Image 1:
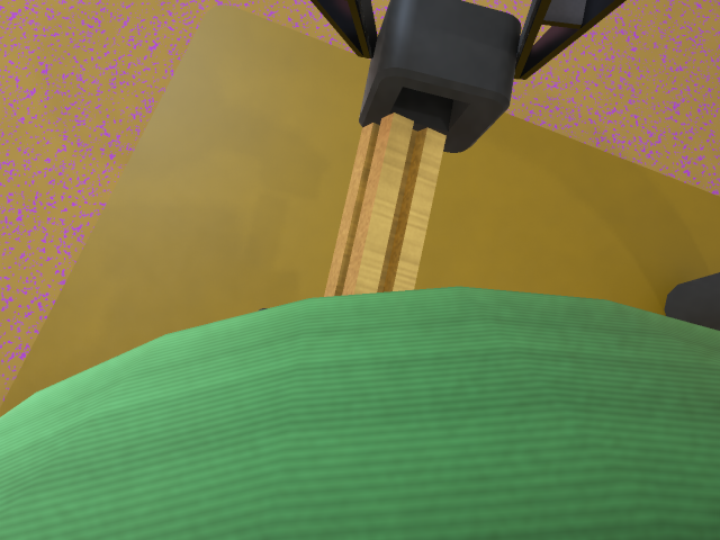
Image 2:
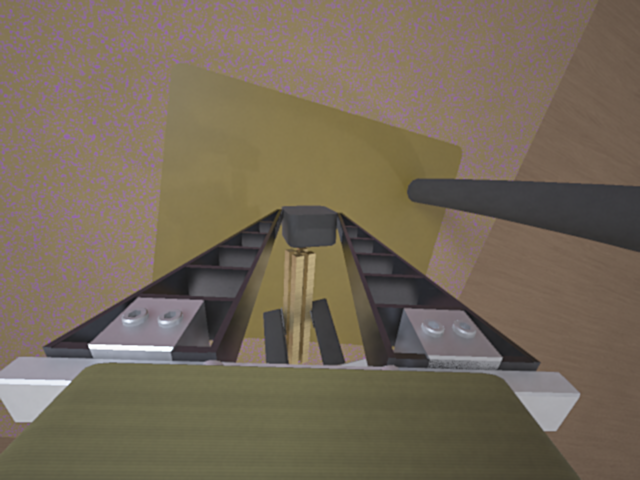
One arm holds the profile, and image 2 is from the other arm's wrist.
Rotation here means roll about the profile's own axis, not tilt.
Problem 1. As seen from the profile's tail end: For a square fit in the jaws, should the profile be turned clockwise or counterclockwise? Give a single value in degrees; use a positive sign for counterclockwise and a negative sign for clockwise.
26
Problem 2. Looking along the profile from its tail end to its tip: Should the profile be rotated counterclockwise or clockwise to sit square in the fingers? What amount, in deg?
Counterclockwise, 26°
